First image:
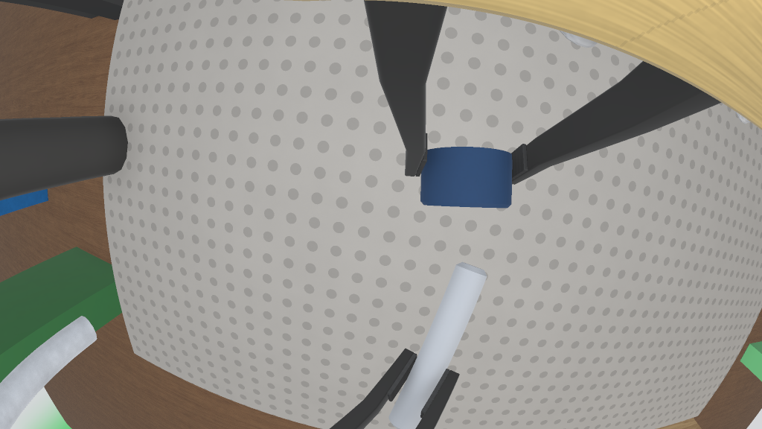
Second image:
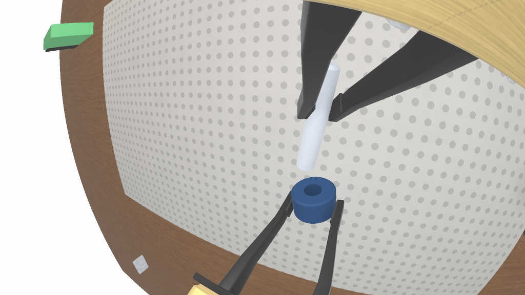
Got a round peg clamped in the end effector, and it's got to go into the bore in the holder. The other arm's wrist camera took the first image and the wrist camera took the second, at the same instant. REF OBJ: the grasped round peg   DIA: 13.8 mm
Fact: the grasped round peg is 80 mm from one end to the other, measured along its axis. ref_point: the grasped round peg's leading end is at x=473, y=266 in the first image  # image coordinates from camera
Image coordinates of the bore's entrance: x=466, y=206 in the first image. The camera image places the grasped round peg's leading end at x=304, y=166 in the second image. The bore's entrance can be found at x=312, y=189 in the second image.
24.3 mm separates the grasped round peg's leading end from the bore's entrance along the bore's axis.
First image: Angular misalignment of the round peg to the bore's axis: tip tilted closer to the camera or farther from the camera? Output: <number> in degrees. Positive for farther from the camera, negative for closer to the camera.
+11

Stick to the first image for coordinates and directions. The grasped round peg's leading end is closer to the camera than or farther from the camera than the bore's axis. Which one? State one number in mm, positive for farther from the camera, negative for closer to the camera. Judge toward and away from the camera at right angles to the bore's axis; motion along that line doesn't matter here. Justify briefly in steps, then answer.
The first image: tip at x=473, y=266, bore at x=466, y=206
The second image: tip at x=304, y=166, bore at x=312, y=189
Let g be the gap along the axis, d the offset away from the first image's camera, and s the offset to the right in the first image
s ≈ 4.1 mm
In the first image it looks 24.3 mm out along the axis: 1.0 g - 0.02 d = 24.3
In the second image it looks 18.5 mm out along the axis: 0.77 g + 0.64 d + 0.07 s = 18.5
Solving: g = 24.3 mm, d = -0.8 mm
Answer: -0.8

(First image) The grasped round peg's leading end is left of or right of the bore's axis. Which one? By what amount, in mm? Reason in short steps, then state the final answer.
Tip at x=473, y=266, bore at x=466, y=206
Gap along the axis ≈ 24.3 mm
Pushed straight in, it lands at x=476, y=206
Its miss has a component of 9.9 px right
Scale that way ≈ 2.44 px/mm
Offset = 9.9 / 2.44 = 4.1 mm
Answer: 4.1 mm right
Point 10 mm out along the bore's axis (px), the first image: x=465, y=230
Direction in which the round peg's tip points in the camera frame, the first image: [0.36, -0.93, 0.04]
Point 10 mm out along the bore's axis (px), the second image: x=311, y=180
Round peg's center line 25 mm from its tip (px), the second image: x=311, y=140
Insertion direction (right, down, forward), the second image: [0.20, 0.87, 0.45]
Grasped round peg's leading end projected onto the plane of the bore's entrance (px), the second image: x=307, y=190

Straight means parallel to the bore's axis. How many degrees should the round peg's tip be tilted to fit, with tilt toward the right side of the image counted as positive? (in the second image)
16°

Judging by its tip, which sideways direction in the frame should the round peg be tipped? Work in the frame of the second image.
Right
